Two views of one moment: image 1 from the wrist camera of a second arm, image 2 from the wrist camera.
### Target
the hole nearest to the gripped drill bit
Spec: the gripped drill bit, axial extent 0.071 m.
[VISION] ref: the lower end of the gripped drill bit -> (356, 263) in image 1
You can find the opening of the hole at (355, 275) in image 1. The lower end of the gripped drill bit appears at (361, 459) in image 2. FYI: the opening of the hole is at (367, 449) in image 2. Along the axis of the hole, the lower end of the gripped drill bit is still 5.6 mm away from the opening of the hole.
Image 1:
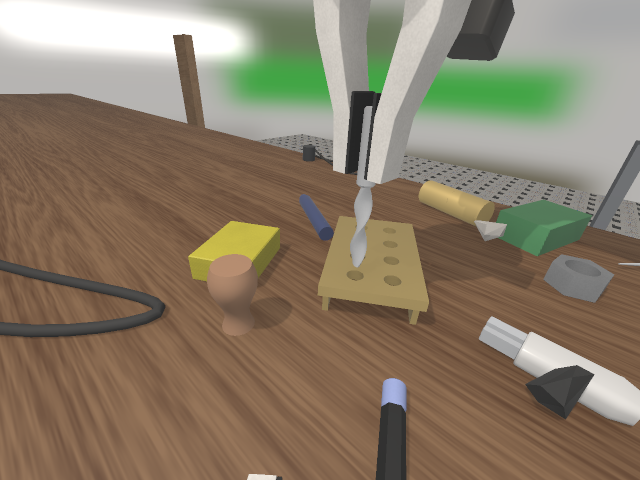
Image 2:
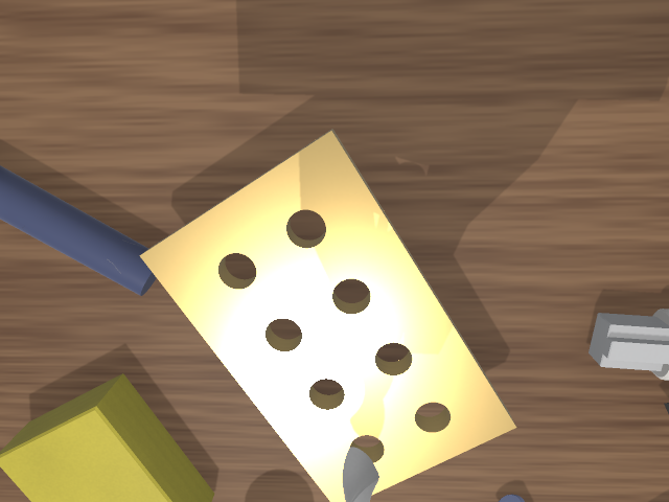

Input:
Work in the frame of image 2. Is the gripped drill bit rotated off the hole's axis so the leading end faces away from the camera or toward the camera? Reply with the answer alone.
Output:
Away
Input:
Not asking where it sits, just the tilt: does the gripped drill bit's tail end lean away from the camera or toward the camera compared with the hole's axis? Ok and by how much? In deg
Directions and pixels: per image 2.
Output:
4° toward
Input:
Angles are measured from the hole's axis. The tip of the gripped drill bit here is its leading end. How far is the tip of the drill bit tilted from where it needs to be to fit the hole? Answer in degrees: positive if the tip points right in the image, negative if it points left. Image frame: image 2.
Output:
+2°
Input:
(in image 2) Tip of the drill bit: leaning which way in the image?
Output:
Right
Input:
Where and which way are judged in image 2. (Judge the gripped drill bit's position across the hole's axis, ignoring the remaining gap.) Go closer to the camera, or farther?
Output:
Farther.
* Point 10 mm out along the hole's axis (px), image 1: (357, 258)
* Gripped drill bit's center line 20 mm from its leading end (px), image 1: (360, 226)
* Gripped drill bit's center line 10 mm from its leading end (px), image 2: (360, 490)
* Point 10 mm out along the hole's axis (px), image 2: (368, 480)
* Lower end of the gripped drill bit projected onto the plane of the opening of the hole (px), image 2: (361, 442)
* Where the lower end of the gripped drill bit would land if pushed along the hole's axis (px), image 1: (355, 272)
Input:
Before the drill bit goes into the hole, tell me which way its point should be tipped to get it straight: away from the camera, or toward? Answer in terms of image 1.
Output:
Away
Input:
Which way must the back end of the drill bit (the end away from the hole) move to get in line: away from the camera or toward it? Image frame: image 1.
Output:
Toward it
